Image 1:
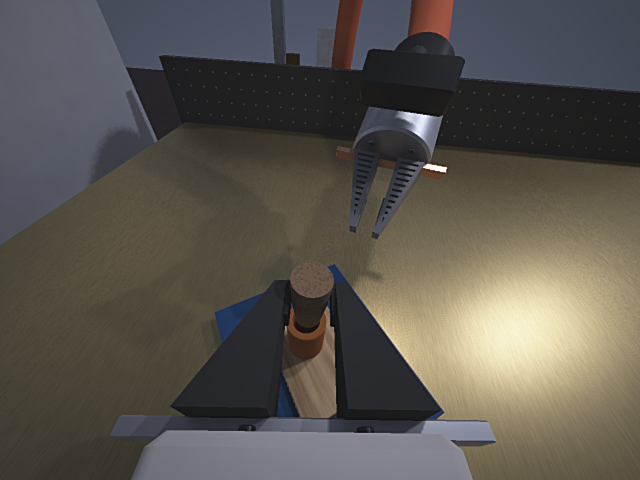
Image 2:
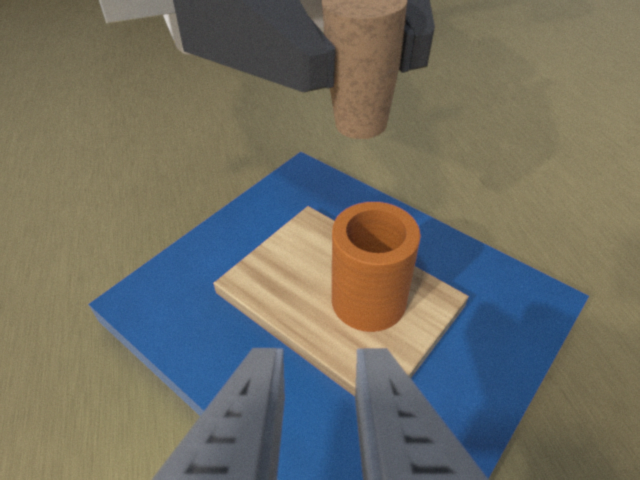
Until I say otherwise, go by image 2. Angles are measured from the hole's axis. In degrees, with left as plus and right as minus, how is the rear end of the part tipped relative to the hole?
+2°
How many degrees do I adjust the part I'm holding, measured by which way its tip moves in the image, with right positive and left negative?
-2°
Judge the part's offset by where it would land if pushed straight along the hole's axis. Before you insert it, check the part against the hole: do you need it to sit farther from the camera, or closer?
Closer
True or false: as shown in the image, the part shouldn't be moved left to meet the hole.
True
